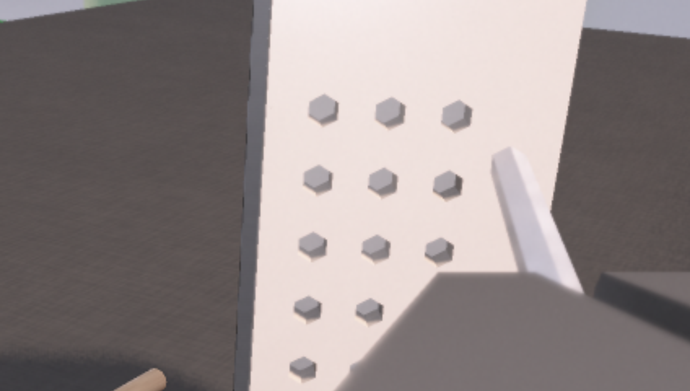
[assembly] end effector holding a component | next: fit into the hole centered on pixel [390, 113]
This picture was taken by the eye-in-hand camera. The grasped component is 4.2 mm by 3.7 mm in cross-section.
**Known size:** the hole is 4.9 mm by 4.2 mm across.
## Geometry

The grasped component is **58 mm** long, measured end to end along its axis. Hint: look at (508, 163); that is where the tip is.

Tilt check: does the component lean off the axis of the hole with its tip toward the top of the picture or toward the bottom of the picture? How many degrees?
0.4° down

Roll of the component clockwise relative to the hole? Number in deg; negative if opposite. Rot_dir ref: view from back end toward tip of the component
-2.5

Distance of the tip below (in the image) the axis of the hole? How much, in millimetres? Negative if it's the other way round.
-2

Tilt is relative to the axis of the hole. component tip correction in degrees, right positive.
-8.5

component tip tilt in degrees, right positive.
8.5

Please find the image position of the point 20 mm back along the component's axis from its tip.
(525, 215)

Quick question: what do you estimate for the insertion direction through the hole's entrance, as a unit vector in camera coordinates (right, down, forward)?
[0.00, -0.41, 0.91]

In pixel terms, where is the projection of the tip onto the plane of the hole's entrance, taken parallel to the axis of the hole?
(448, 98)

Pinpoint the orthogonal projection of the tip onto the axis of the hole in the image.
(434, 182)
